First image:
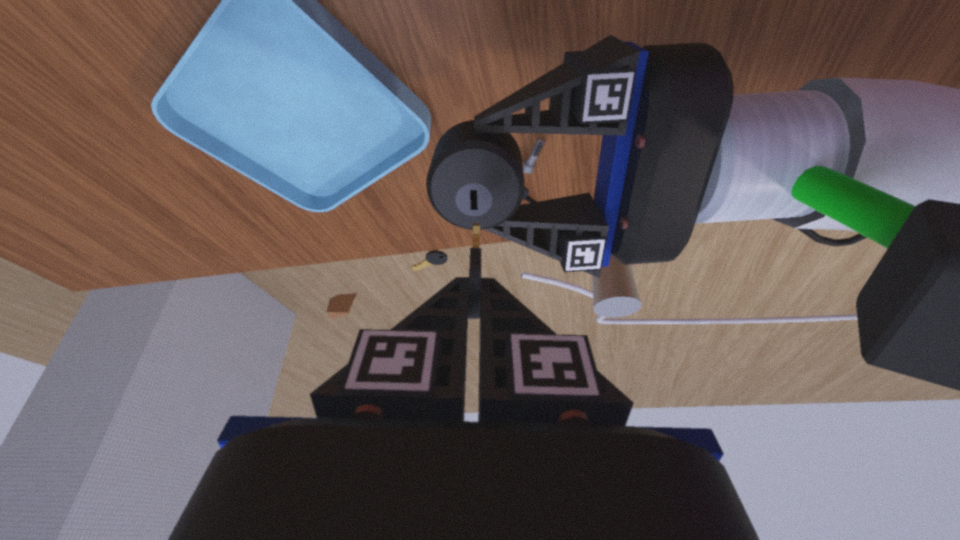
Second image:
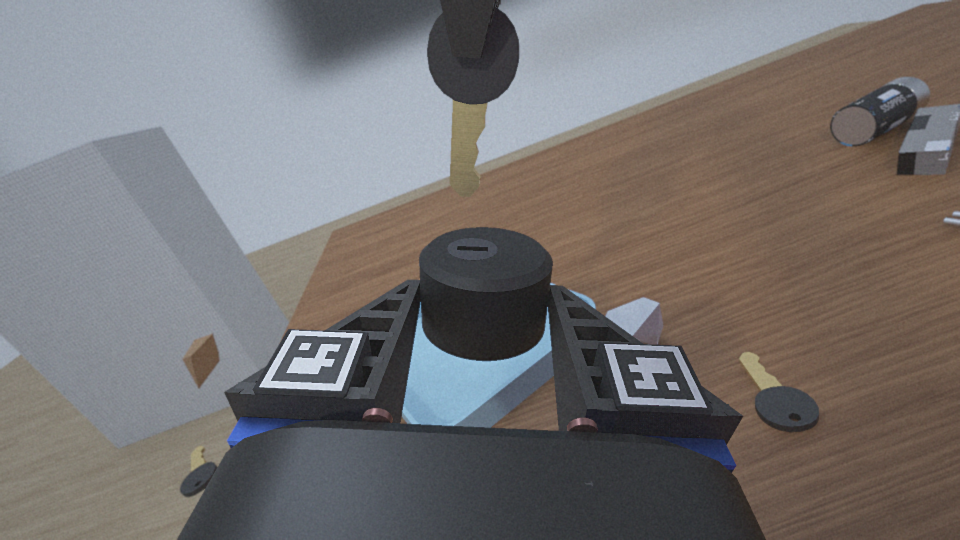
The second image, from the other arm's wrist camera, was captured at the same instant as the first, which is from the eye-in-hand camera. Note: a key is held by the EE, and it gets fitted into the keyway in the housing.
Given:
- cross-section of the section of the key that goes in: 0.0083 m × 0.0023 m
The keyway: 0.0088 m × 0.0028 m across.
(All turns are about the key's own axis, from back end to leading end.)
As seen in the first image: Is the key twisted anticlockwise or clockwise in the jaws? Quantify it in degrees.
0 deg
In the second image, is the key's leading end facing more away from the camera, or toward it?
away
